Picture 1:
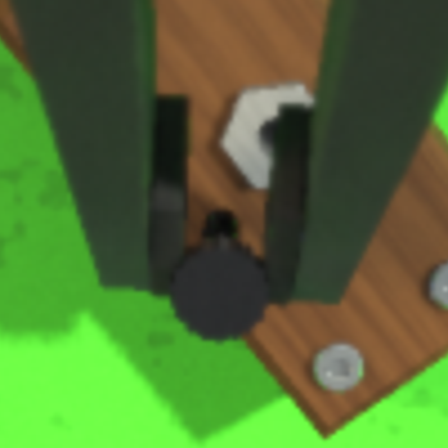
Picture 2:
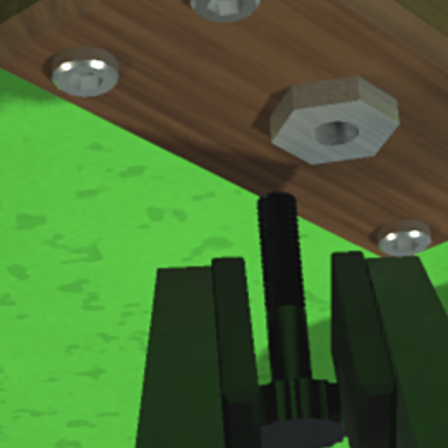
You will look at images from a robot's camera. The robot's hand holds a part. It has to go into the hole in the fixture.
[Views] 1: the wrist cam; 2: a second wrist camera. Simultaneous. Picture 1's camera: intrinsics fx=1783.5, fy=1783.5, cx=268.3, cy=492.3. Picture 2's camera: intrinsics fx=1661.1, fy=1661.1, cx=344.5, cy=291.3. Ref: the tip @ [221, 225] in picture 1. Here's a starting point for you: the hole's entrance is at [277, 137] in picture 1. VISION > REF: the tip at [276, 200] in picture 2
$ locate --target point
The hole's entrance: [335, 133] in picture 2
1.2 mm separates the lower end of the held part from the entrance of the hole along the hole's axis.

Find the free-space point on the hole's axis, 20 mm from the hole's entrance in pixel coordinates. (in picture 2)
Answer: [360, 404]

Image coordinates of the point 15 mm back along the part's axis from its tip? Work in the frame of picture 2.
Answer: [292, 393]

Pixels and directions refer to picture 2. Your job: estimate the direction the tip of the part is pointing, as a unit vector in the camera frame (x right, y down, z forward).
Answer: [-0.09, -0.91, 0.41]

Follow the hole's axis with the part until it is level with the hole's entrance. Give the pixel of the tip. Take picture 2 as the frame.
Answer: [275, 185]

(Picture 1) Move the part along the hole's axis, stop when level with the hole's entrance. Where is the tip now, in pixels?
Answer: [221, 221]

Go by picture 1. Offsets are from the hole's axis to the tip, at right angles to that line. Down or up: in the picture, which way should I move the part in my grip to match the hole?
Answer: up

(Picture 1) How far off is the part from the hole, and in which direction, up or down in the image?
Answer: 6.8 mm down

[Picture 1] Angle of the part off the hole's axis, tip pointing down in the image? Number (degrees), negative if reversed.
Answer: 0

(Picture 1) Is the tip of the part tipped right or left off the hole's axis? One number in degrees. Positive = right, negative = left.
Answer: -1

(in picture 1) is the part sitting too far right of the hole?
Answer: no

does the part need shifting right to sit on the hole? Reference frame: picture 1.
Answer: yes

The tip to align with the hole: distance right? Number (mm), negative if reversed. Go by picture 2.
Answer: 4.5

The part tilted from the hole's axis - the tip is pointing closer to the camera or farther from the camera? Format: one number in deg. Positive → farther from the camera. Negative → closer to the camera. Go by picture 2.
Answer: 0
